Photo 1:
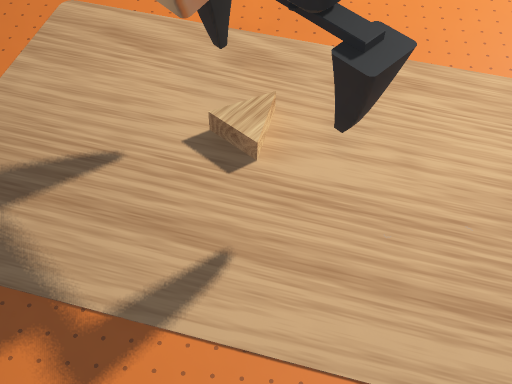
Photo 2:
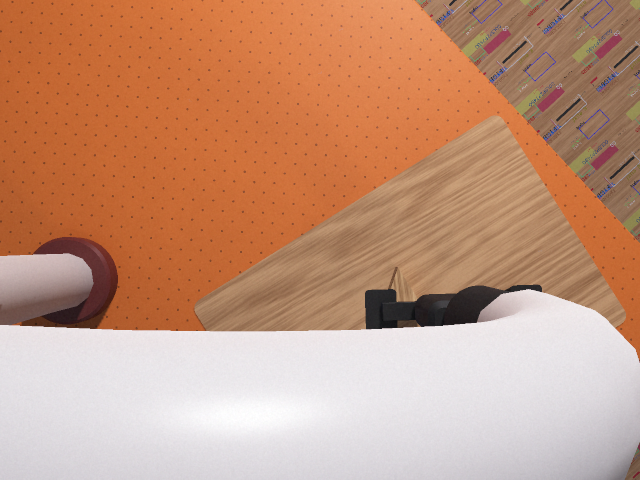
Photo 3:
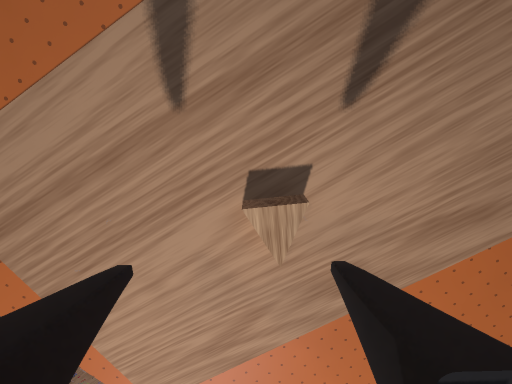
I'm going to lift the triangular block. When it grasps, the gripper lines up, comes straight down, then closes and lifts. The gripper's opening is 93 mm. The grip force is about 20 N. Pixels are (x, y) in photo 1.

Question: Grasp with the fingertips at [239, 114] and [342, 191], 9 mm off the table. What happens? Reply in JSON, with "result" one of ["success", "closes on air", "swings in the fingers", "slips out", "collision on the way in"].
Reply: {"result": "collision on the way in"}
